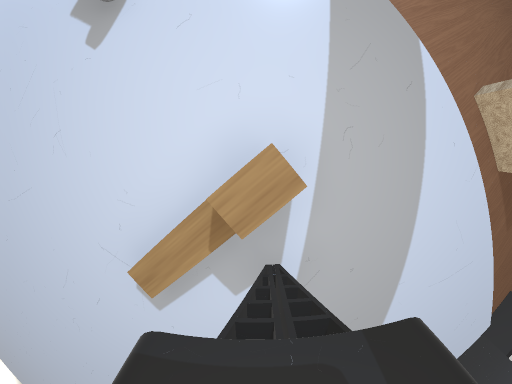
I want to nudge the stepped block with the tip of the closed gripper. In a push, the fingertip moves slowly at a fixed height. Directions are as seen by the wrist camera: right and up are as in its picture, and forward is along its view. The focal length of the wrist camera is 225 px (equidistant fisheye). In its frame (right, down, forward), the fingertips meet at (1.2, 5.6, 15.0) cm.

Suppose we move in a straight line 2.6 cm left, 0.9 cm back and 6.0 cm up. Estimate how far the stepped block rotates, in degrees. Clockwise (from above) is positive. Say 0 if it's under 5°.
-26

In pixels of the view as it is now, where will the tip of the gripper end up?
(232, 184)
